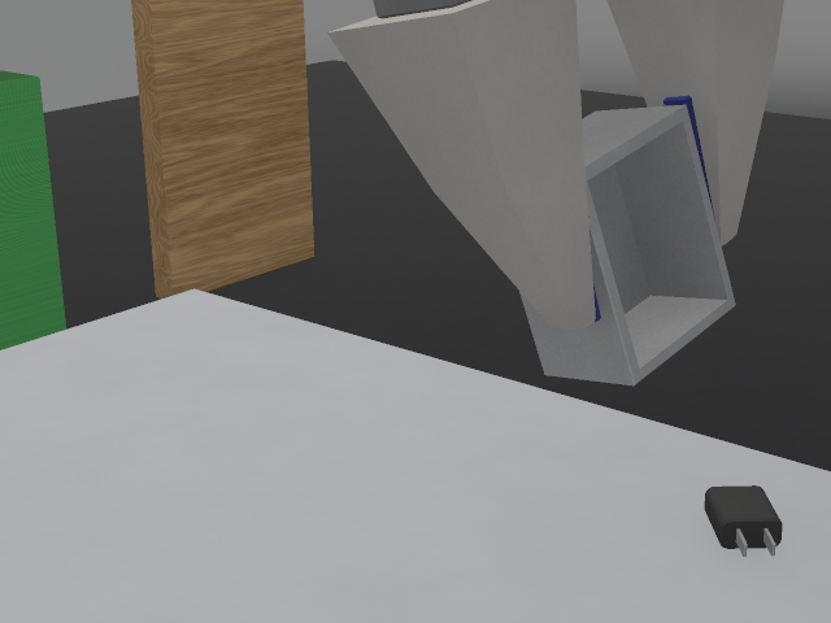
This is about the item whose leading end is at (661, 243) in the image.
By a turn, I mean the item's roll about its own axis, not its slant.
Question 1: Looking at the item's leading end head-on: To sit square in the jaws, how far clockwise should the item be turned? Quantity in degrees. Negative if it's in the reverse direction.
+4

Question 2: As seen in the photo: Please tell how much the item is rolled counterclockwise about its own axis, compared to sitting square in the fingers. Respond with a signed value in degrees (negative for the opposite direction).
+4

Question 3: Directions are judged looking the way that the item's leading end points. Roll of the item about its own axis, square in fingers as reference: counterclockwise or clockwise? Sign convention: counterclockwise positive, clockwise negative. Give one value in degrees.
-4
